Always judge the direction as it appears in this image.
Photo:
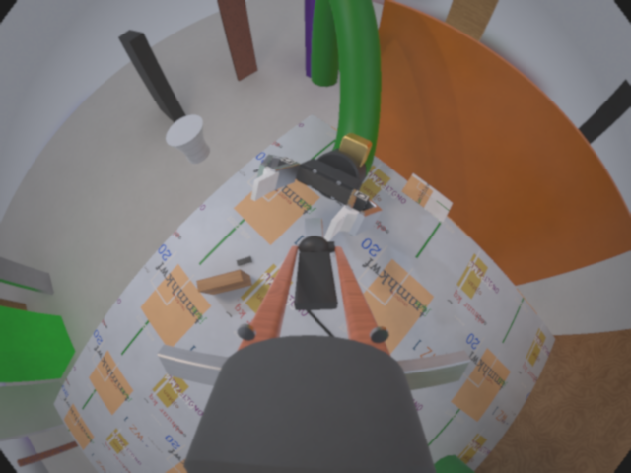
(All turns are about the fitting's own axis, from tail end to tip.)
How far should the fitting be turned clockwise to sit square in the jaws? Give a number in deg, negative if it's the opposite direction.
0.8
